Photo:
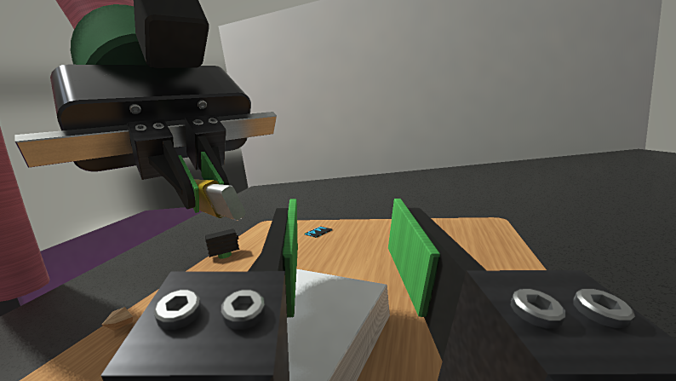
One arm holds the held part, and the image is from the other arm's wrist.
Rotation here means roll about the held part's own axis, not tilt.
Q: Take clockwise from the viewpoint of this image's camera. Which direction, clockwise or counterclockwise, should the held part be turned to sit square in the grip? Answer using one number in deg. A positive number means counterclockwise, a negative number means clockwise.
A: -14

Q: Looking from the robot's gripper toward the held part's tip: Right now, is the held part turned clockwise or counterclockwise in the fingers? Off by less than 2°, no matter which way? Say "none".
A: clockwise

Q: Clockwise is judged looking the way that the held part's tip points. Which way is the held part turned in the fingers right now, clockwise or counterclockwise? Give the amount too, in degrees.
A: 14° clockwise

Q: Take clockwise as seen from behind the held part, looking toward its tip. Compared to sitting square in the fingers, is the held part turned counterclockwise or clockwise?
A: clockwise
